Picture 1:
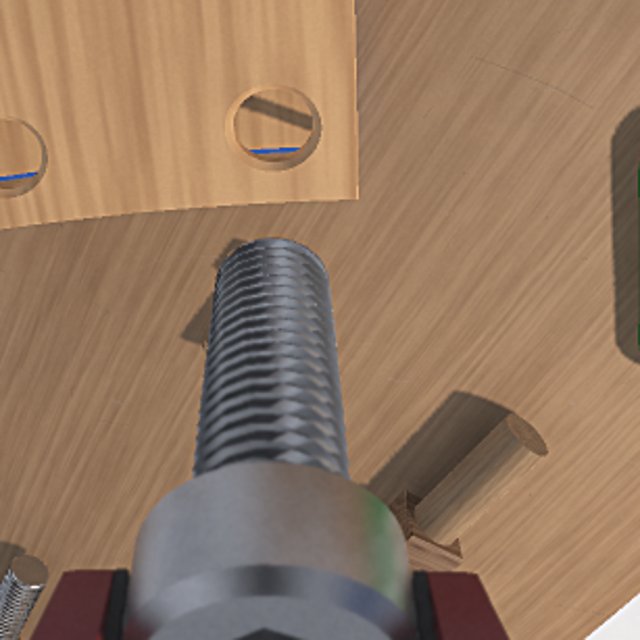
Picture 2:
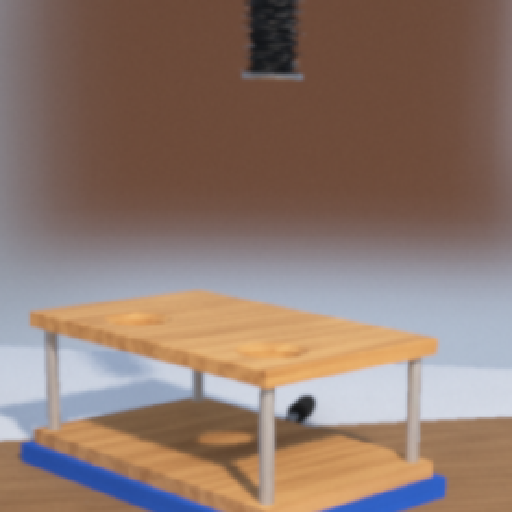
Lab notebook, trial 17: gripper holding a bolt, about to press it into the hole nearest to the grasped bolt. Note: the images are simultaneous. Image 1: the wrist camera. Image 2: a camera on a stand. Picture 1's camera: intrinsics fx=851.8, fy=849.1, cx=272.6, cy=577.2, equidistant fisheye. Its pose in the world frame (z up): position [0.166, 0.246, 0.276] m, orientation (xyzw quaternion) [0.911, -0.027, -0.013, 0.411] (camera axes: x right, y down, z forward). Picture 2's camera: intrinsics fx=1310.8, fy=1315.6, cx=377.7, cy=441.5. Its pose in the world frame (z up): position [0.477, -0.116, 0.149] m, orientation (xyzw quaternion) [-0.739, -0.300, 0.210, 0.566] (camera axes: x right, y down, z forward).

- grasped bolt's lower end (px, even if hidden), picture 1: (271, 285)
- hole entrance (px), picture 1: (273, 128)
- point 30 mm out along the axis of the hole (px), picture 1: (273, 168)
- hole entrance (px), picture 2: (270, 350)
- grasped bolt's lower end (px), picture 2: (272, 78)
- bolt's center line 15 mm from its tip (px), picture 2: (272, 28)
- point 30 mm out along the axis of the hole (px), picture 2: (271, 260)
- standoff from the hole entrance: 87 mm
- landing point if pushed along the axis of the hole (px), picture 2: (270, 350)
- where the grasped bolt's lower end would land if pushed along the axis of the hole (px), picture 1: (272, 128)

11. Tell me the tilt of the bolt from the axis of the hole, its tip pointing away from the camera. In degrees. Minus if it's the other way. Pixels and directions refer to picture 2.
0

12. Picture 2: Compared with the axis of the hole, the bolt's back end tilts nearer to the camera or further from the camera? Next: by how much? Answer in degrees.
0°

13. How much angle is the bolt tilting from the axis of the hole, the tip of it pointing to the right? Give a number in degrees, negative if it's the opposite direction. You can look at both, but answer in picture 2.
0

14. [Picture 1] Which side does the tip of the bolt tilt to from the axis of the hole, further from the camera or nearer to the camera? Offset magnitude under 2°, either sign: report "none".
none
